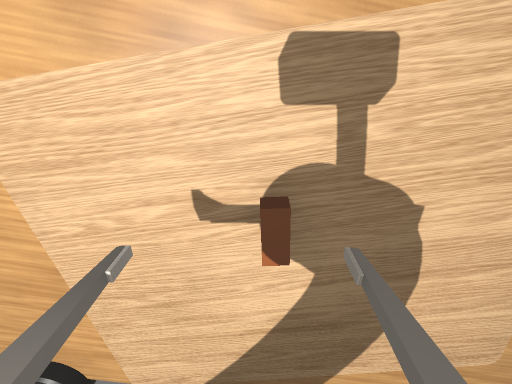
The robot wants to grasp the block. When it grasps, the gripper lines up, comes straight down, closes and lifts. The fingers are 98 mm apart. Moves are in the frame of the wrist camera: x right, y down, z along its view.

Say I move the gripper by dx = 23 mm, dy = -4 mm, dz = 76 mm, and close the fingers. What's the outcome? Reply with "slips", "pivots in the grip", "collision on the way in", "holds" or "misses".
holds

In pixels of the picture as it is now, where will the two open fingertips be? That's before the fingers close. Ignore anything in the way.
(211, 221) and (337, 222)
